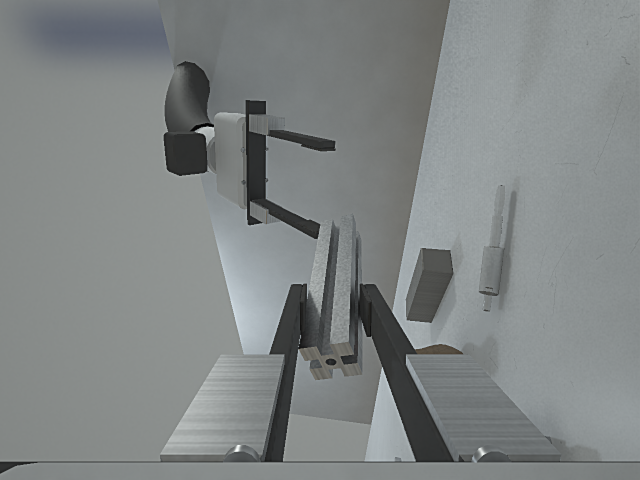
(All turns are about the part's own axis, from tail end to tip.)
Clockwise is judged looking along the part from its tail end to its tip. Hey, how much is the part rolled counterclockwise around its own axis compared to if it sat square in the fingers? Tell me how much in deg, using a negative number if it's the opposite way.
+19
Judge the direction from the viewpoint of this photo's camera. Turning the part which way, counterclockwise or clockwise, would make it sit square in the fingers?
clockwise
